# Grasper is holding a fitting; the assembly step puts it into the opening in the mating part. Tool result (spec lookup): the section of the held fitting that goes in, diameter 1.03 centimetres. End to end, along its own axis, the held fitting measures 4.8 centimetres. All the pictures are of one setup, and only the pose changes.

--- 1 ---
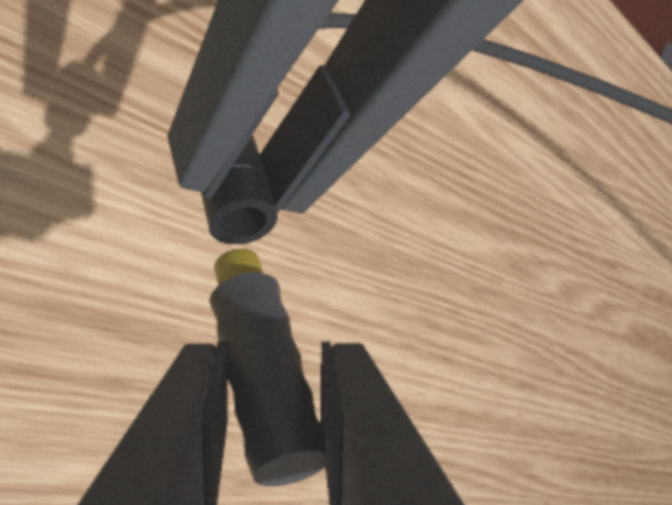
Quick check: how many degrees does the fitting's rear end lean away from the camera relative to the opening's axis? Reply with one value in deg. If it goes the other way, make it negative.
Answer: -1
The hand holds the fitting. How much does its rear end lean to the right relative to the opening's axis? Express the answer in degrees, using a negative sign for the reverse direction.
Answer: +1
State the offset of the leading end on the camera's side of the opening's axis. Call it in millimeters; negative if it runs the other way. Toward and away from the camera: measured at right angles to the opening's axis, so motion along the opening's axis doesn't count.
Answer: -4

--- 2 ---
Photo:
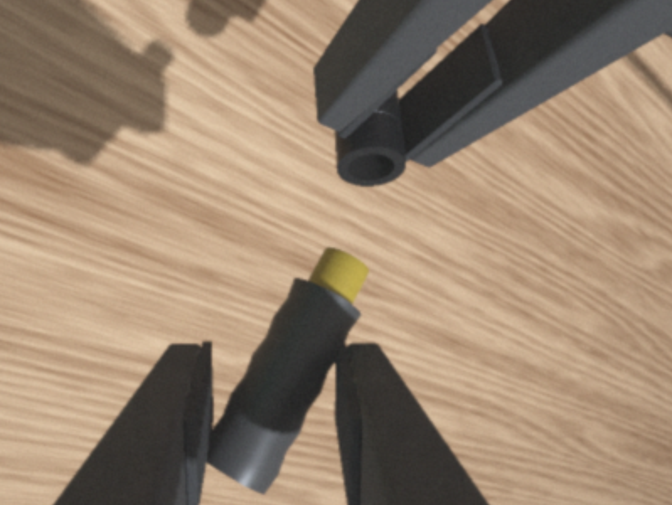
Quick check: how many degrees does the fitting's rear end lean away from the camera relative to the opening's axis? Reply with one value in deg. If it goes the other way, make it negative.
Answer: +11
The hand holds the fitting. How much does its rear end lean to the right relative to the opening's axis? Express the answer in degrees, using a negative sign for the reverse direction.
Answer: -31
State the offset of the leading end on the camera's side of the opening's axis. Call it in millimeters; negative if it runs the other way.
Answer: +5

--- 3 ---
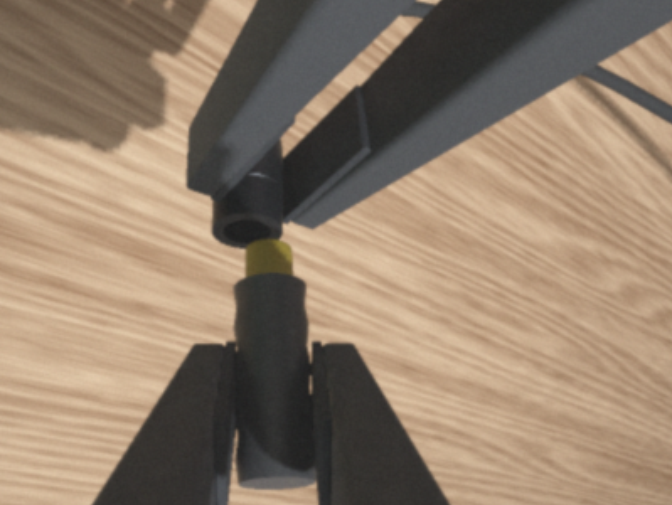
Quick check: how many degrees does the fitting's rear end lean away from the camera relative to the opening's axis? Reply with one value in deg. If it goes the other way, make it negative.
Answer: +3
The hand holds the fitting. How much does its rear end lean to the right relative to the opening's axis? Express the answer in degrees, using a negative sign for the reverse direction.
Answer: +2
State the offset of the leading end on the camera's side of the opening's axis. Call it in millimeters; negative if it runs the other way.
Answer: +1

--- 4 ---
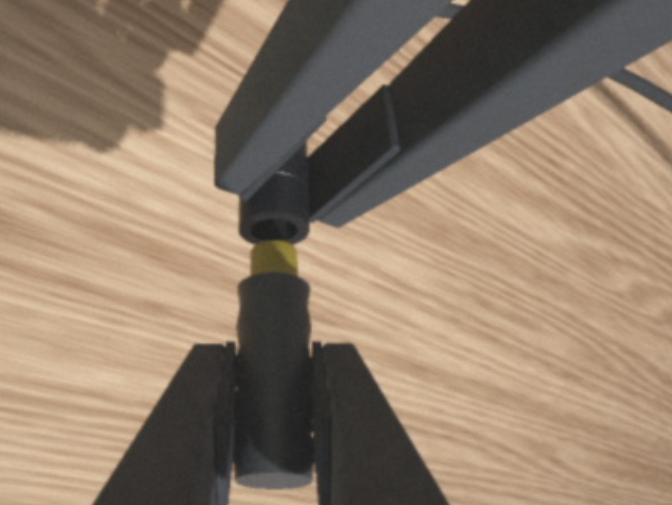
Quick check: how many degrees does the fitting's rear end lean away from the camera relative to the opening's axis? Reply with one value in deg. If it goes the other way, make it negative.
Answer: 0
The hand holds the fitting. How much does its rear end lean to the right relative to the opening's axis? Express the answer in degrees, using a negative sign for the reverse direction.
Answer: 0
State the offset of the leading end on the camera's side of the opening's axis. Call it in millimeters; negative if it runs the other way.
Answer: 0

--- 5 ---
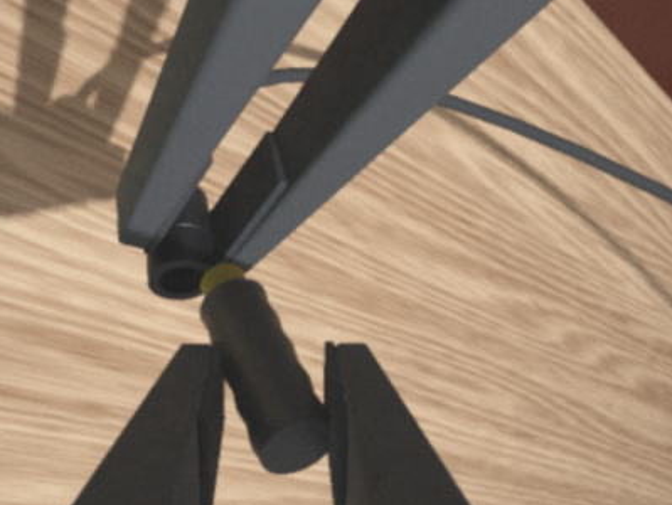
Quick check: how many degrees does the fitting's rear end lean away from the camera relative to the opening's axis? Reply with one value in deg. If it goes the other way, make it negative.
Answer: -13
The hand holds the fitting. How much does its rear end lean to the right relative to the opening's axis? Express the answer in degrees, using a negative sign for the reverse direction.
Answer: +11
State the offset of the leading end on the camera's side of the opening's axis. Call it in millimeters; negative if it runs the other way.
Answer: +1

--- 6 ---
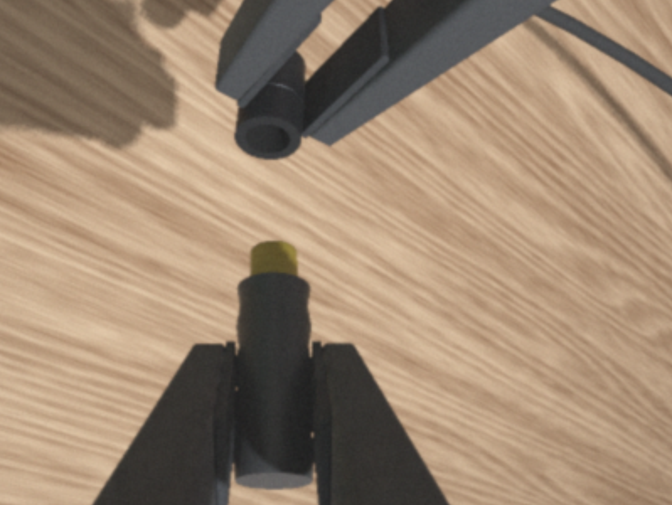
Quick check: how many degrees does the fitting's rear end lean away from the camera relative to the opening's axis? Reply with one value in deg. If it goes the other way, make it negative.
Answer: +2
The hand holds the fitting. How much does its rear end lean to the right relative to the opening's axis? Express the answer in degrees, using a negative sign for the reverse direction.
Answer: +4
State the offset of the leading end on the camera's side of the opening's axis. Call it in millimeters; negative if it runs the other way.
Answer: -3

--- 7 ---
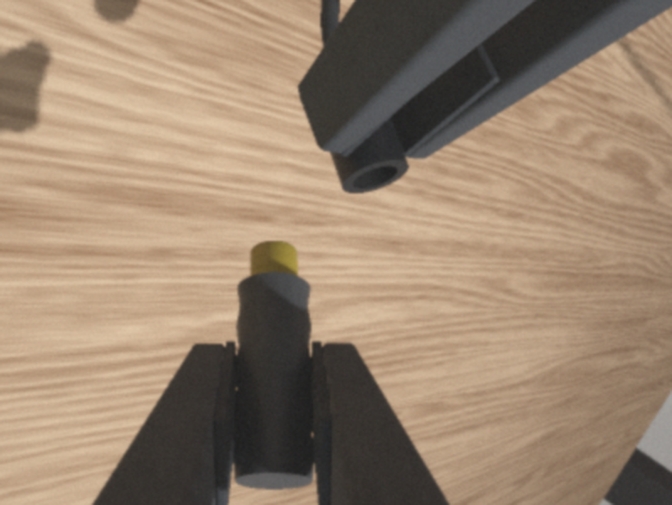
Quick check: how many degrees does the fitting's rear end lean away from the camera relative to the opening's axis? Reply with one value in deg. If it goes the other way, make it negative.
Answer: -12
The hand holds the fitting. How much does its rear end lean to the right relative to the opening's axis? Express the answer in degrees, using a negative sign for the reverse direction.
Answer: -13
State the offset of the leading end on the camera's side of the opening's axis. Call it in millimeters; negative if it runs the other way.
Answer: +5

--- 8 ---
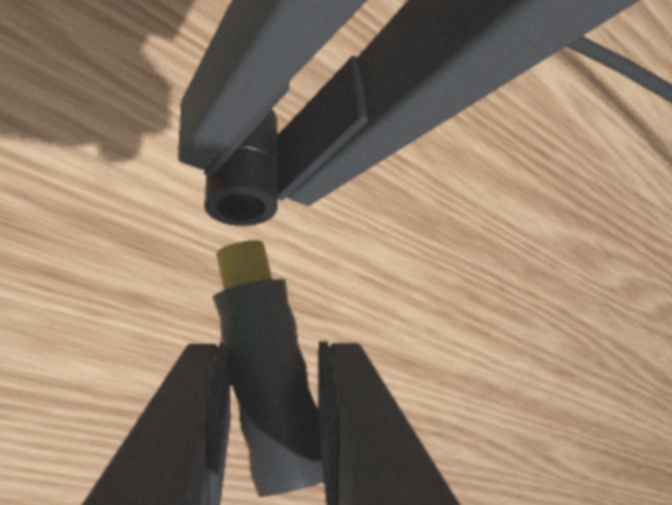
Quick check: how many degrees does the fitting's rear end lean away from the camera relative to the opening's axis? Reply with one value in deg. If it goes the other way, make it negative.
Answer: +15
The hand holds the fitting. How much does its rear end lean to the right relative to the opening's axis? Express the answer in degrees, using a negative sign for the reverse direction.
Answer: +14
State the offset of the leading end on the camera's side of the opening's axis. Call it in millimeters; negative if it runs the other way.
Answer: 0
